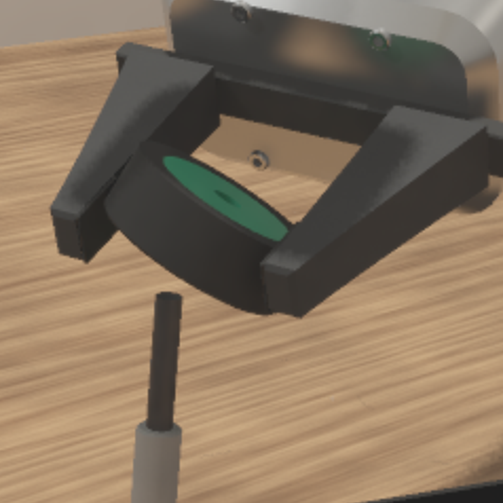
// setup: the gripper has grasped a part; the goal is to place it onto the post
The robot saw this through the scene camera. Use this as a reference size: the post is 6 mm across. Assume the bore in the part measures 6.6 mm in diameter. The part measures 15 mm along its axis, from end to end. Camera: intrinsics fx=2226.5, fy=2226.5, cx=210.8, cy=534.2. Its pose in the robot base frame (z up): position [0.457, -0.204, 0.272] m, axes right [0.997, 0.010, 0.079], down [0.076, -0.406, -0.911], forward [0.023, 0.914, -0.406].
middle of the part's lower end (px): (190, 258)
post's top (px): (169, 296)
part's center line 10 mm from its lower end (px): (215, 218)
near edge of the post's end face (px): (168, 300)
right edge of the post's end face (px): (182, 297)
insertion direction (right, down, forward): [-0.08, 0.91, 0.41]
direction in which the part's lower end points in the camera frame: [-0.53, 0.79, 0.32]
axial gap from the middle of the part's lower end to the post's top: 9.7 mm
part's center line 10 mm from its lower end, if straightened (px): (194, 212)
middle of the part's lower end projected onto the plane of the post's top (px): (187, 302)
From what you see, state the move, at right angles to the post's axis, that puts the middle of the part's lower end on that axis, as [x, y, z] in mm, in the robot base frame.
[-3.9, 3.2, 0.0]
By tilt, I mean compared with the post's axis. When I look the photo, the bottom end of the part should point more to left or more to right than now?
right
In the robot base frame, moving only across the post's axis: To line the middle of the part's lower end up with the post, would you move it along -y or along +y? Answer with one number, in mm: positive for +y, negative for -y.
3.2
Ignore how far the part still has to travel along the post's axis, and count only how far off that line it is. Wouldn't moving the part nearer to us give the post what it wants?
No
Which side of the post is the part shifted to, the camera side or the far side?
The camera side, 3.2 mm.
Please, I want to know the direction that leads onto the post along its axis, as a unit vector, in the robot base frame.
[0.00, 0.00, -1.00]
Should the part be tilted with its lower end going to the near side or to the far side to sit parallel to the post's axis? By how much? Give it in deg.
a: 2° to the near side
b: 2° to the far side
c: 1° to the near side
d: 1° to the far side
b
